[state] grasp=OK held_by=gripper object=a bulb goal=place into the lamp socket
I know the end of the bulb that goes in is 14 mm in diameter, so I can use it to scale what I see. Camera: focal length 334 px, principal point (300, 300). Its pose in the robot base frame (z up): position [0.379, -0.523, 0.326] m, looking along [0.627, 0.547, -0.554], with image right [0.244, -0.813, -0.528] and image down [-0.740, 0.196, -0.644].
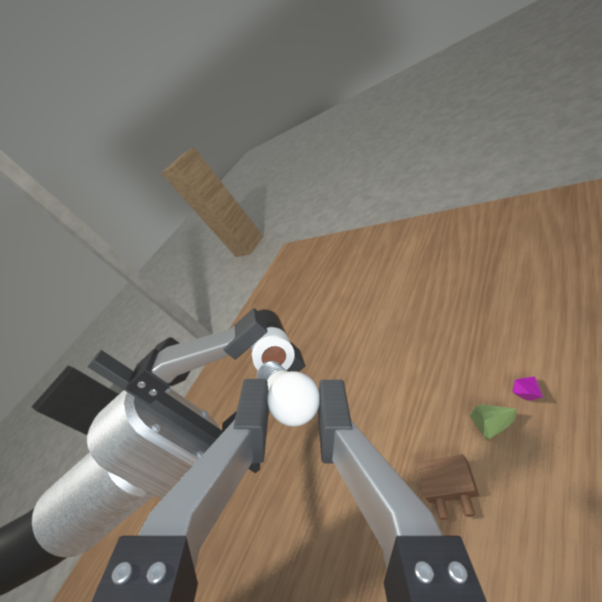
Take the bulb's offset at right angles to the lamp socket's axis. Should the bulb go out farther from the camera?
Yes
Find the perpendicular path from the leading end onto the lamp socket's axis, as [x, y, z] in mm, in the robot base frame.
[0.3, -2.4, -8.0]
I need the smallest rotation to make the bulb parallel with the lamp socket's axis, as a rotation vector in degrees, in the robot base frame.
[-3, 0, -15]
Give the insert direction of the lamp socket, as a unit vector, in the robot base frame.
[0.77, 0.62, -0.16]
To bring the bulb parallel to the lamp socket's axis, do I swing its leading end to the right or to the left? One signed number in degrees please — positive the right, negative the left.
+15
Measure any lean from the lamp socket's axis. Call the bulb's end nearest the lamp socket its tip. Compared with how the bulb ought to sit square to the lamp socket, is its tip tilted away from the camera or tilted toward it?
Away from the camera
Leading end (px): (268, 373)
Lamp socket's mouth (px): (273, 357)
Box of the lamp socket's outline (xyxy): [261, 345, 286, 368]
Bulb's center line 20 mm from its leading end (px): (285, 389)
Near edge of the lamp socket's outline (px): (270, 346)
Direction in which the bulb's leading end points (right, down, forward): [-0.46, -0.19, 0.87]
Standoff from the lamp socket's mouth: 24.6 mm
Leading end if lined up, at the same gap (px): (281, 380)
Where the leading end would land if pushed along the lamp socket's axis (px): (262, 350)
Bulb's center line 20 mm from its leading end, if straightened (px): (275, 397)
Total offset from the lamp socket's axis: 8.4 mm
